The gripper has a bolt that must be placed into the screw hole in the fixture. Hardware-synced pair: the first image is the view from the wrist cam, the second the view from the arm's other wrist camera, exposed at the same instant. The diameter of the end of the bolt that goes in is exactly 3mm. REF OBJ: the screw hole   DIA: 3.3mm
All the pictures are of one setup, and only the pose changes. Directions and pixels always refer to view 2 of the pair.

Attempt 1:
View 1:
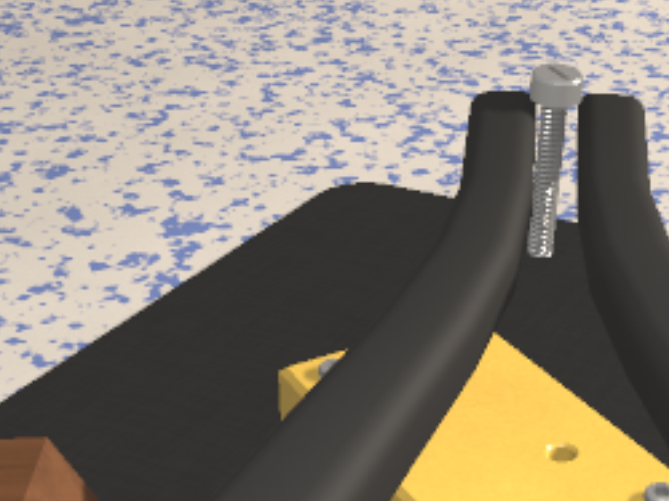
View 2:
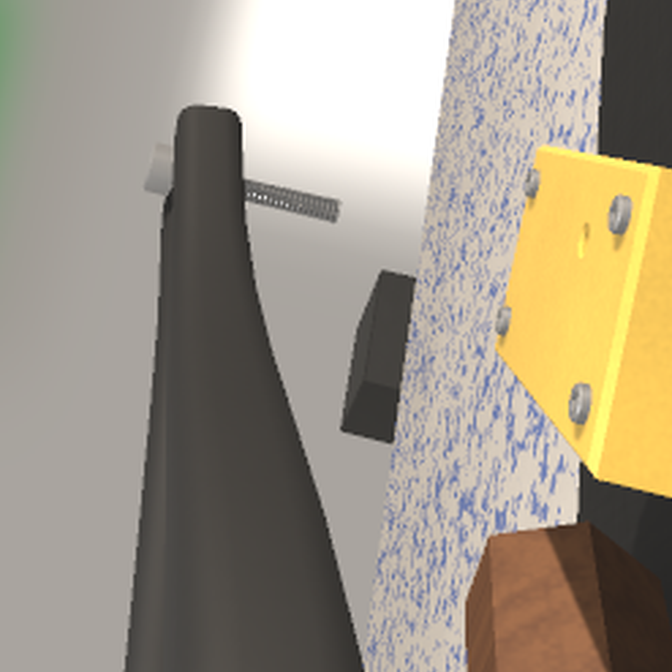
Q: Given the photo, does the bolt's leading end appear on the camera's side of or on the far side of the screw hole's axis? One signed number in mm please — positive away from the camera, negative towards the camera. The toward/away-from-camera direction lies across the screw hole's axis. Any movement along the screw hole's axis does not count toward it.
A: 1.2
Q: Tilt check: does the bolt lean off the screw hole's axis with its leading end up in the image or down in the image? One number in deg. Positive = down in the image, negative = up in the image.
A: 0
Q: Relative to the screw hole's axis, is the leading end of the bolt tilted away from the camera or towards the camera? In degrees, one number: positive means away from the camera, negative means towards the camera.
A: 6
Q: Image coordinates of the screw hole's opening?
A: (583, 240)
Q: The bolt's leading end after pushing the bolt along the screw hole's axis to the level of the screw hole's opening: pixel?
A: (575, 267)

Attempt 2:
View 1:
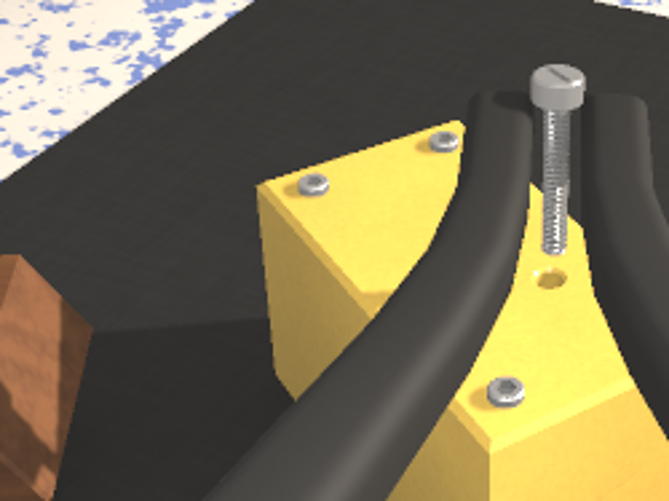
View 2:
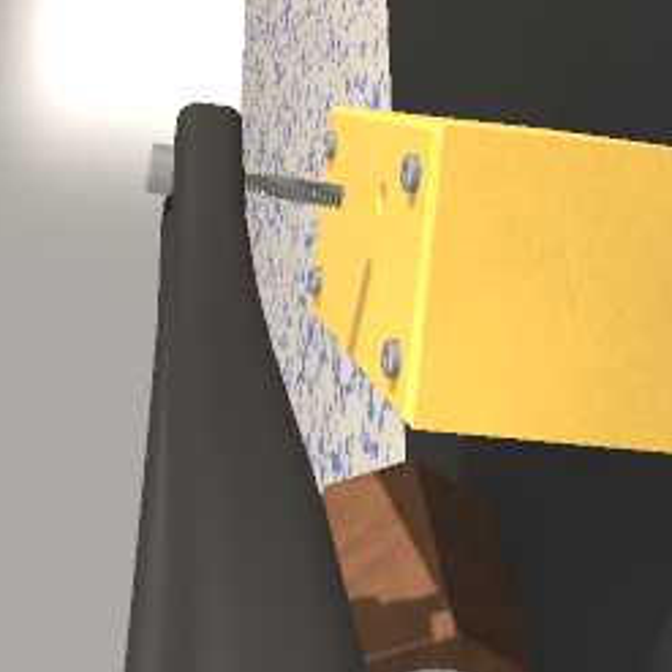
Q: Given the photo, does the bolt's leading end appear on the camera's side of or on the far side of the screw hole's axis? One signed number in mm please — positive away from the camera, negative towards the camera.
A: -1.0
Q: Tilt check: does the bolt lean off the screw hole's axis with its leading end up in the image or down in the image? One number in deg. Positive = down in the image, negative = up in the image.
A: 3
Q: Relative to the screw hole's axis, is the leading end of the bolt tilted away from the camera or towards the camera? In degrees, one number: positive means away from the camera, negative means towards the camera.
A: -3
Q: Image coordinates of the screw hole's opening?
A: (381, 198)
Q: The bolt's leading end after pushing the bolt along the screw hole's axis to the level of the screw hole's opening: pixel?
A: (382, 201)

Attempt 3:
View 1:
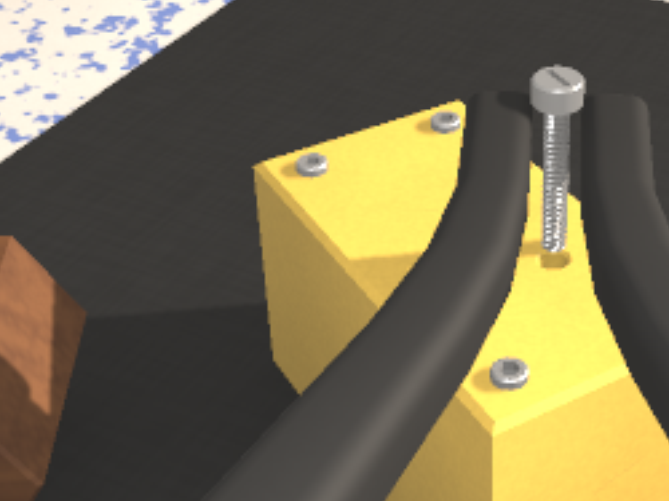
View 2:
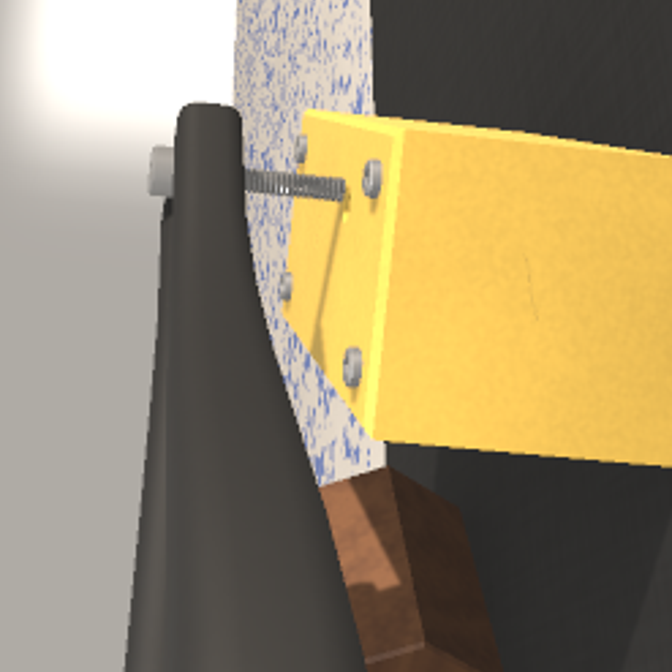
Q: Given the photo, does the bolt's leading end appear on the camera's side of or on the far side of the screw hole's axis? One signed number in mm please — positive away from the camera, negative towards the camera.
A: 1.8
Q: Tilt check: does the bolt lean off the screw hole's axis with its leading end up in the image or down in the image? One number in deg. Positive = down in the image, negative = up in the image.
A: 0
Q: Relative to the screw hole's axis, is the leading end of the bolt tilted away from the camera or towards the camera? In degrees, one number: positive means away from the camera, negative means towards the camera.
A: 0
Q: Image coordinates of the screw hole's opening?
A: (346, 204)
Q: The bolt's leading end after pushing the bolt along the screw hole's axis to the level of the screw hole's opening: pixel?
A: (344, 190)

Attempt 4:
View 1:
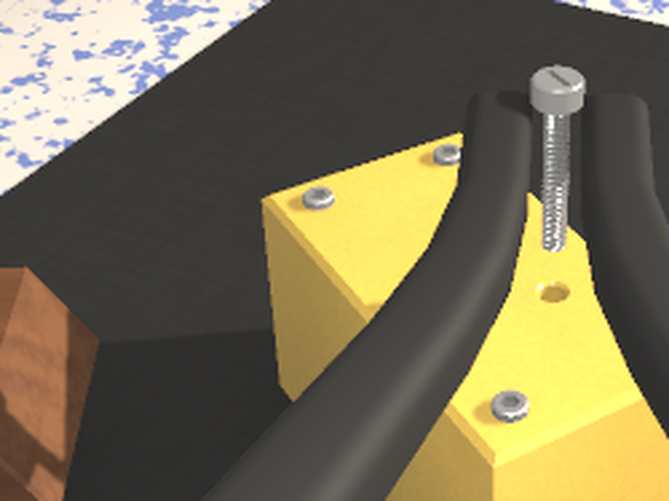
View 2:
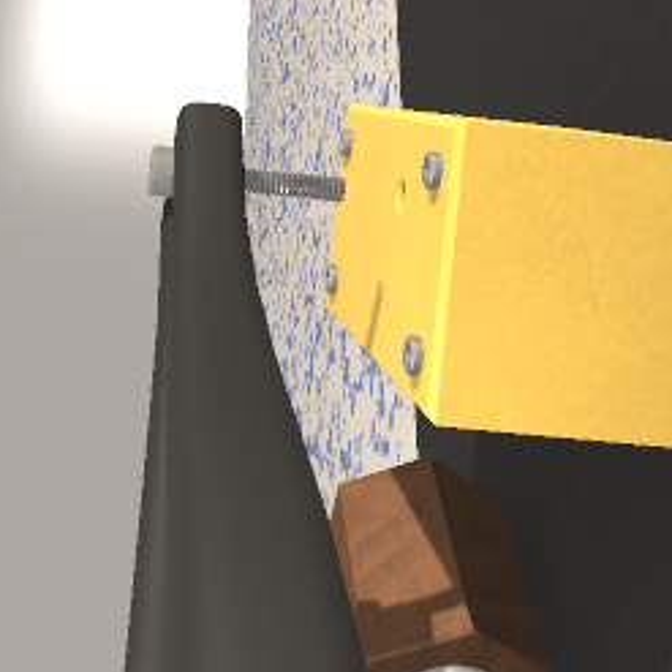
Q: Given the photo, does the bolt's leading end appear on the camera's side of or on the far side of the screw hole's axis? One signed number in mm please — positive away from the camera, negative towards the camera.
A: 0.0
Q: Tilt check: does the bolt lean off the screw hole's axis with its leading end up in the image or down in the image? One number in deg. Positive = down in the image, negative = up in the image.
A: 0
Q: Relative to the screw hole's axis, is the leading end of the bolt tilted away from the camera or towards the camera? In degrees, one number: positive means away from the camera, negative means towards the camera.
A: 0
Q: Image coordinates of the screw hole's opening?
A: (400, 196)
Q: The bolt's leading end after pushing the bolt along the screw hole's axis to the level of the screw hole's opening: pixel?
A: (400, 196)

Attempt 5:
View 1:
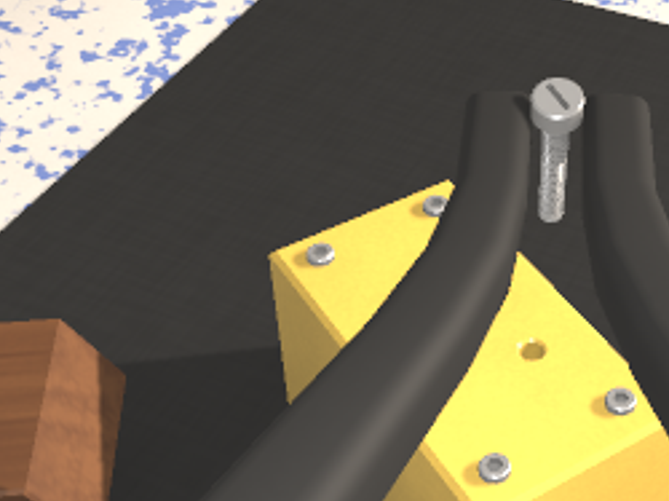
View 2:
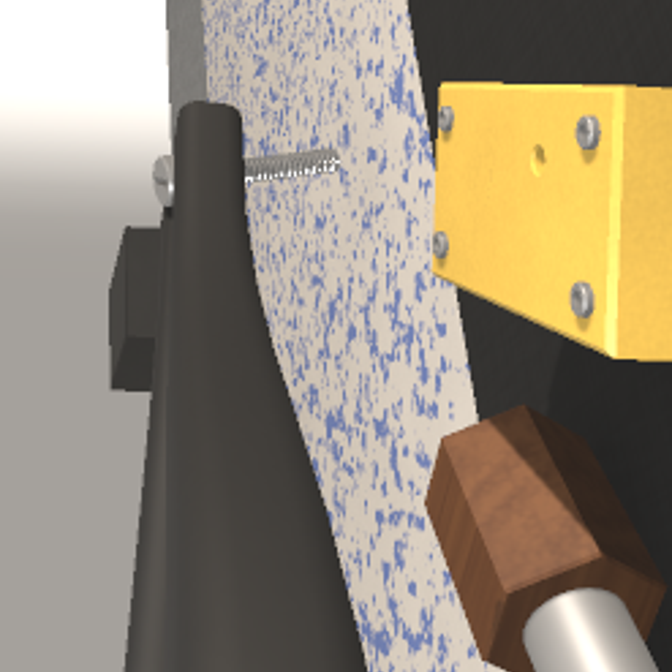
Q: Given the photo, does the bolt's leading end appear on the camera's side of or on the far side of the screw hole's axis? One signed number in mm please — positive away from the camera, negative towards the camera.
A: -4.6
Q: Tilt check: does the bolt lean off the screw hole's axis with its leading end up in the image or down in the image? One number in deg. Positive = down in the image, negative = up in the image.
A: -8
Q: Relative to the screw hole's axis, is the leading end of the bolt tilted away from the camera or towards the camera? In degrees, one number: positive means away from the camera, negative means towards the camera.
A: 13
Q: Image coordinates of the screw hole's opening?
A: (537, 160)
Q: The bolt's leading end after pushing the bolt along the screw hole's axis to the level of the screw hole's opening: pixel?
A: (553, 169)

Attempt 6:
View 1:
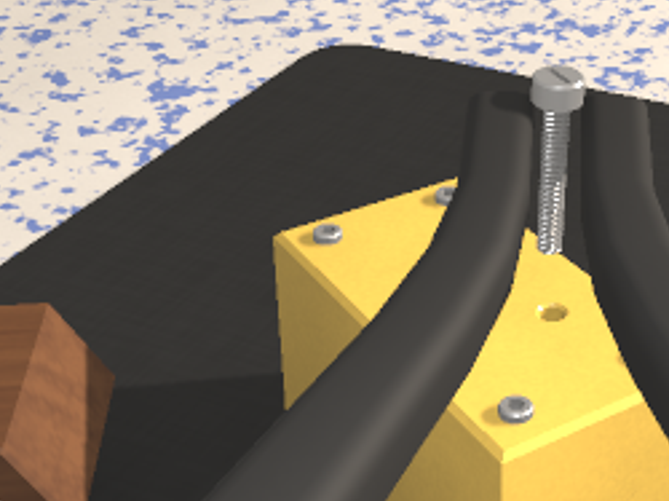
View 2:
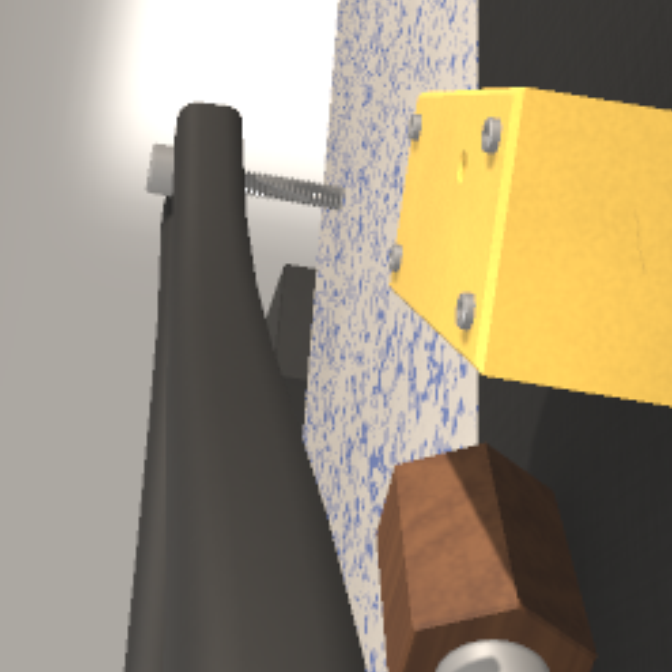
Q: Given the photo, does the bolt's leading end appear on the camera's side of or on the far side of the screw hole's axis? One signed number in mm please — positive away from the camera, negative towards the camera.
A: -6.7
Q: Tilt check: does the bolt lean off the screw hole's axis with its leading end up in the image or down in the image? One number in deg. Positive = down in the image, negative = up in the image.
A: 0
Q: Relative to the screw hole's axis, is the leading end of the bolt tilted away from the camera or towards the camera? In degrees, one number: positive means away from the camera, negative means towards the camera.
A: 3
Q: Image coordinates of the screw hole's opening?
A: (462, 167)
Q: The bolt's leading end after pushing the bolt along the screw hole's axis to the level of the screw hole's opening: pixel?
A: (468, 219)
